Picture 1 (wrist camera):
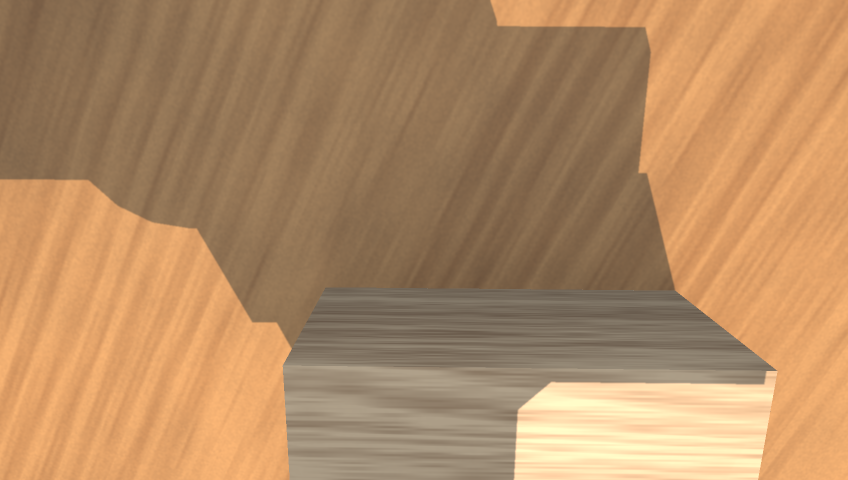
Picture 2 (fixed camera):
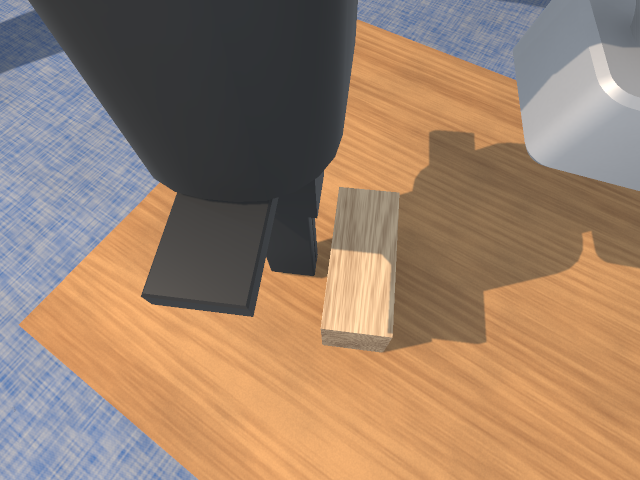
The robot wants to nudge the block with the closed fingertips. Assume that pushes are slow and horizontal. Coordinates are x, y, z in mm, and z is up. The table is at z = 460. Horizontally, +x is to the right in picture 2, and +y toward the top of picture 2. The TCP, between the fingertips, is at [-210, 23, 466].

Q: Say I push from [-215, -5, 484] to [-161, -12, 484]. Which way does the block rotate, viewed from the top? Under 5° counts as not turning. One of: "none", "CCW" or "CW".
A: CCW
